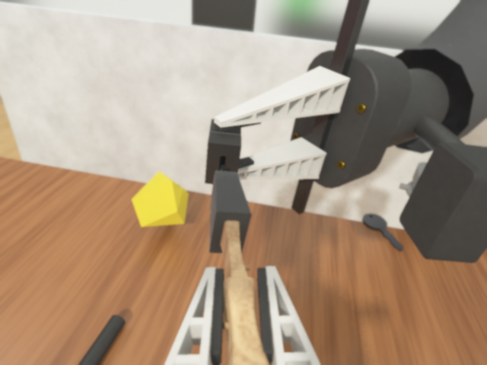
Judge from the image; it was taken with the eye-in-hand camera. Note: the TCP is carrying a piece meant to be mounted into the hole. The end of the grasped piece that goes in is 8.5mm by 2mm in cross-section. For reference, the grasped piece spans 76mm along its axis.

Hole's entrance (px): [222, 165]
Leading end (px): [222, 173]
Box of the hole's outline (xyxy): [218, 156, 225, 174]
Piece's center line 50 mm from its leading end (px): [234, 275]
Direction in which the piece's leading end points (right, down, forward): [-0.12, -0.58, 0.80]
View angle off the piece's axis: 34.3°
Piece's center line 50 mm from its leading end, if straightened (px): [215, 274]
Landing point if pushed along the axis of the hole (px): [222, 165]
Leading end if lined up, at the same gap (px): [221, 173]

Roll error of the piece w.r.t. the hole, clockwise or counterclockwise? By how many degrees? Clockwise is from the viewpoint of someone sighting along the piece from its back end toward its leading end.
Clockwise, 2.9°

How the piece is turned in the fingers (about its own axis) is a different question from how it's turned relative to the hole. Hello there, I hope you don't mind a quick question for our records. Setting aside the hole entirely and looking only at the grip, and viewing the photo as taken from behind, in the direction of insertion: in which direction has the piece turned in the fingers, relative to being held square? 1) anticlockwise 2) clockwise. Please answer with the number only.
2

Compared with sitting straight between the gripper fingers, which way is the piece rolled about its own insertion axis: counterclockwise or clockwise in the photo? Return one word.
clockwise

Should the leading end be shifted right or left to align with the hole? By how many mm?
Left, 0.1 mm

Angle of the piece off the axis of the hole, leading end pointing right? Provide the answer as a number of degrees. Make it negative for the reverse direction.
-6.2
